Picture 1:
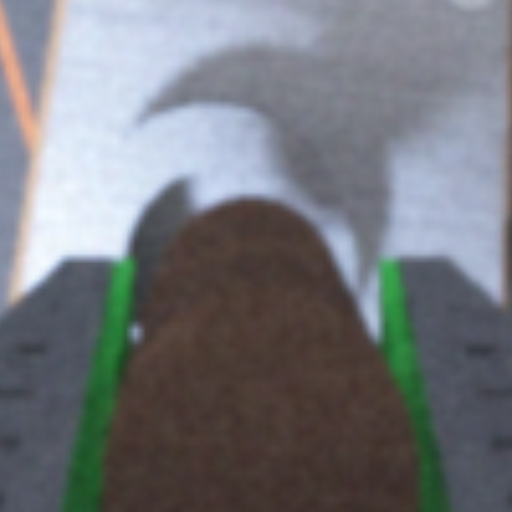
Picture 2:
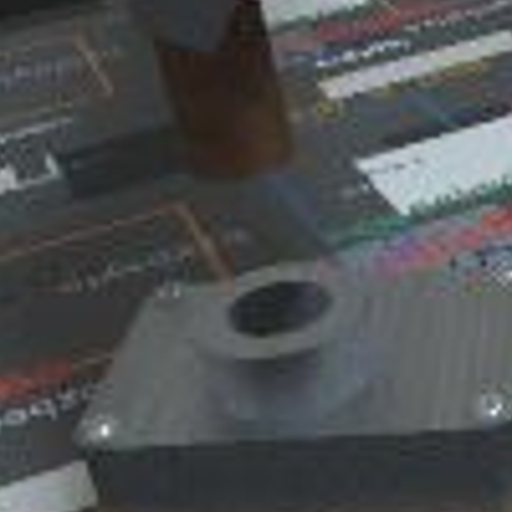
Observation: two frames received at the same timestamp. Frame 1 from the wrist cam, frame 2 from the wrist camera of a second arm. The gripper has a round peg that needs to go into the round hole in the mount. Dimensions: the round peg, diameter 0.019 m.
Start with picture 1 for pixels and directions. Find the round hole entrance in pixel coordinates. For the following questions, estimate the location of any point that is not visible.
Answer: [208, 269]
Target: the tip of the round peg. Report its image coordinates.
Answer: [248, 310]
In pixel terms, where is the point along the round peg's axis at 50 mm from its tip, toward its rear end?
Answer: [260, 459]
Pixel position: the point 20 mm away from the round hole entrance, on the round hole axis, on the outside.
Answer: [202, 302]
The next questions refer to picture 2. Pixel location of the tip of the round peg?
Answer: [242, 159]
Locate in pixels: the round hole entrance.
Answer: [278, 307]
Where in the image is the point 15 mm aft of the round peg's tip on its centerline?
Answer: [221, 78]
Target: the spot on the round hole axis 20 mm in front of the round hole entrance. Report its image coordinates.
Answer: [253, 212]
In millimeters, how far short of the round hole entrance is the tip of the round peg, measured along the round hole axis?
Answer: 28.3 mm
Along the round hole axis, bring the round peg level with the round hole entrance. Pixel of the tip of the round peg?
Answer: [277, 295]
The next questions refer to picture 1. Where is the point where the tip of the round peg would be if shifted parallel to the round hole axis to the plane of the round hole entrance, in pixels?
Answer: [250, 263]
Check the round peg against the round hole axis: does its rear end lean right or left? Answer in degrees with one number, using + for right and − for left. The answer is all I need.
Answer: +1
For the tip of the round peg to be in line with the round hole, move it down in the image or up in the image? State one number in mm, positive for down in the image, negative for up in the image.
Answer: +0.7
